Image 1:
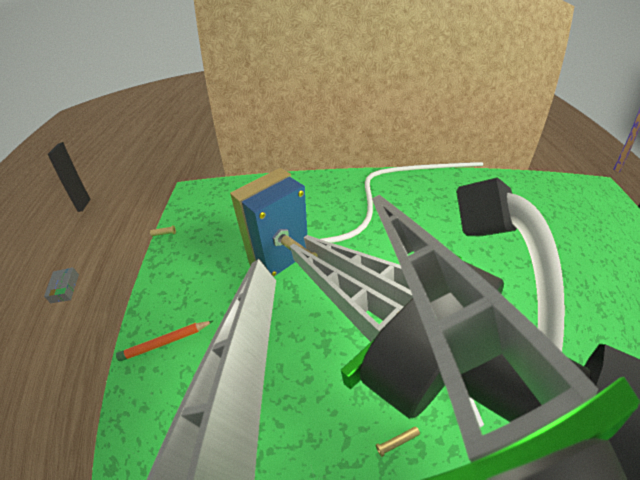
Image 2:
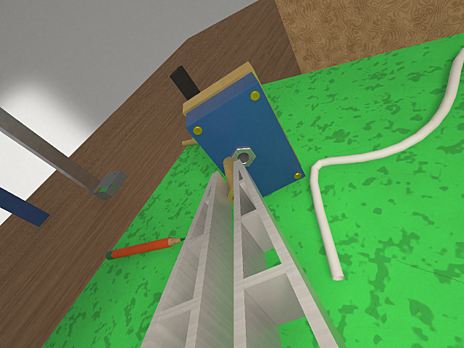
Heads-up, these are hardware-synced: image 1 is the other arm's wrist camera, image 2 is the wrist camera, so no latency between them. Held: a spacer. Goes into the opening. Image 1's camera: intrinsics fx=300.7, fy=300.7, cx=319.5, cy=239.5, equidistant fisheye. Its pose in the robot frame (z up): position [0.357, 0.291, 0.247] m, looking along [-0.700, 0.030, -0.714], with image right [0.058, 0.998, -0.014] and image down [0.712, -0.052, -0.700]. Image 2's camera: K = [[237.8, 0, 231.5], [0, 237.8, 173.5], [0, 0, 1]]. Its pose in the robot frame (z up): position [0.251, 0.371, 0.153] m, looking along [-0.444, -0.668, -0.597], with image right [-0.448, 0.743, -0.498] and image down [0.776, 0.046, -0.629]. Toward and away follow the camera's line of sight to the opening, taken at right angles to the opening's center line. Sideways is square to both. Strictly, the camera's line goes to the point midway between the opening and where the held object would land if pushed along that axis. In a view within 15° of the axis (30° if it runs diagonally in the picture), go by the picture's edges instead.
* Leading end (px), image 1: x=284, y=240
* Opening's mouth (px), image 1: x=281, y=238
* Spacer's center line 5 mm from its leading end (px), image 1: x=288, y=242
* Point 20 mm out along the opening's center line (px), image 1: x=296, y=250
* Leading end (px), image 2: x=229, y=162
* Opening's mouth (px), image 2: x=243, y=158
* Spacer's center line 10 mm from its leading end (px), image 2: x=231, y=171
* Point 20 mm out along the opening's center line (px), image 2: x=248, y=176
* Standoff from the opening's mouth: 14 mm
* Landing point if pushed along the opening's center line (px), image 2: x=227, y=150
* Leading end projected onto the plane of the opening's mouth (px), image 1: x=275, y=231

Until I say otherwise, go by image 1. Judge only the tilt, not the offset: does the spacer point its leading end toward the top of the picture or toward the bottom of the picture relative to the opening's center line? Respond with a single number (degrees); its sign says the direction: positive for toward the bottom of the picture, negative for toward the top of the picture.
3

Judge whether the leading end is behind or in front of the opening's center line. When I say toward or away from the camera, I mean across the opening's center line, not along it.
In front

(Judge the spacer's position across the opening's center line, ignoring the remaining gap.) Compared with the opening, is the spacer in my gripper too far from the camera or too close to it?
It's too close to the camera.

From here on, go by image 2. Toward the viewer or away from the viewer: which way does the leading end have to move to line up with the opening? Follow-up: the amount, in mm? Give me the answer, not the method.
10 mm away
